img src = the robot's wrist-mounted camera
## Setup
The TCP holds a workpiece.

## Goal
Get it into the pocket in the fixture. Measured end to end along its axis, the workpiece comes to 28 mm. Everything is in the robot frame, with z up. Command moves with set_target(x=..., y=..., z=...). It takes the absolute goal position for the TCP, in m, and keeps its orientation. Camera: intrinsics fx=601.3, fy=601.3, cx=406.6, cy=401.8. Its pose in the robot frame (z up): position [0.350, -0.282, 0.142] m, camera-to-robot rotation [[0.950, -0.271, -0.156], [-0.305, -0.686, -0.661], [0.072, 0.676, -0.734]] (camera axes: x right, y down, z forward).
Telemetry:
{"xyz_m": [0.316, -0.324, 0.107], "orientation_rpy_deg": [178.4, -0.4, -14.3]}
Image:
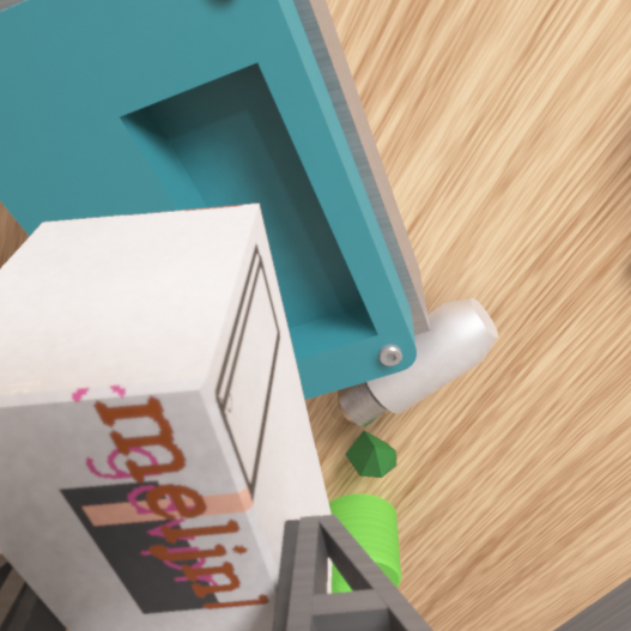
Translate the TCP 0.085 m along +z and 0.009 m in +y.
set_target(x=0.316, y=-0.315, z=0.192)
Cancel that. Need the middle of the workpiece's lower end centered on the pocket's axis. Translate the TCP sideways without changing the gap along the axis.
set_target(x=0.317, y=-0.325, z=0.107)
